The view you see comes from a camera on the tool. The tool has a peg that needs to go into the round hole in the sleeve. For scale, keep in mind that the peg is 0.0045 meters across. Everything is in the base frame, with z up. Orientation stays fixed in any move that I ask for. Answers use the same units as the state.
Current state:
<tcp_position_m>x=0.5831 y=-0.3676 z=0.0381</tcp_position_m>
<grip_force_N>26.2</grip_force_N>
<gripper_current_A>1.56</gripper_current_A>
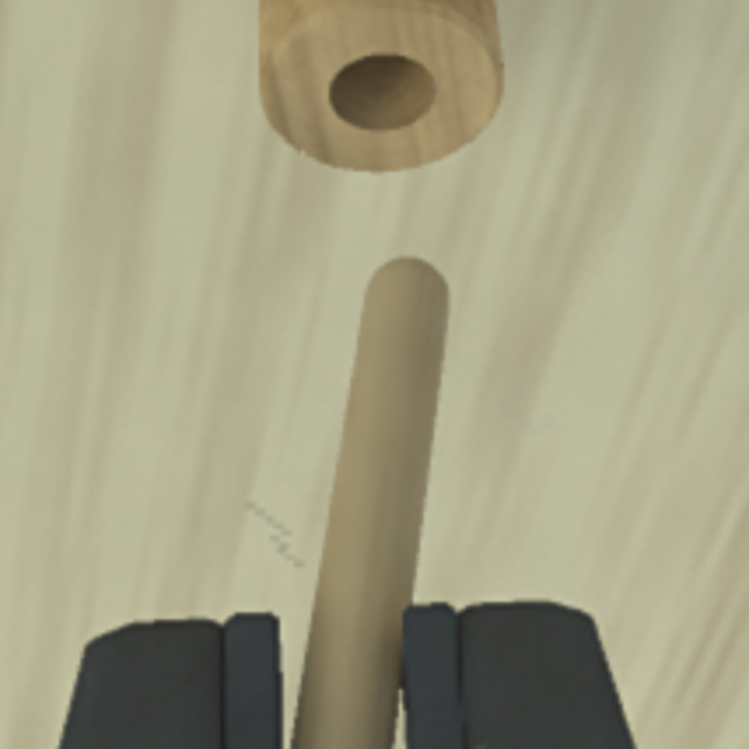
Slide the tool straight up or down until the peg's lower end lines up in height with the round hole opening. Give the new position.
x=0.5831 y=-0.3676 z=0.0358
